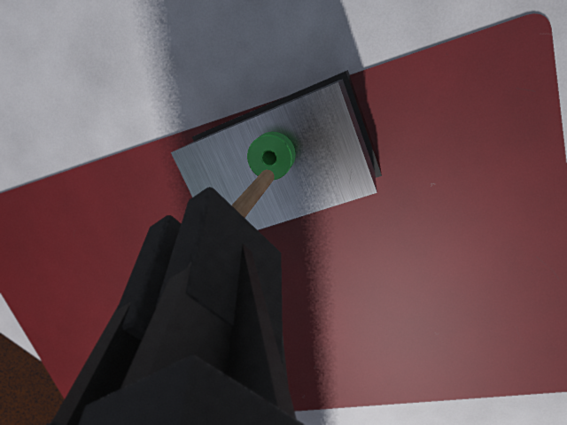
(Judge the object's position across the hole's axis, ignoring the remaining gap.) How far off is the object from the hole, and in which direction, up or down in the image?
5 mm down
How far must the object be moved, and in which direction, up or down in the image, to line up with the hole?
5 mm up
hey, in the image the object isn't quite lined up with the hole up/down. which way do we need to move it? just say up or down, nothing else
up
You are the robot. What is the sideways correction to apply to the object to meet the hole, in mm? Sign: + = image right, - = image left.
-1 mm
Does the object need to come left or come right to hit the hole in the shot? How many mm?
Left, 1 mm
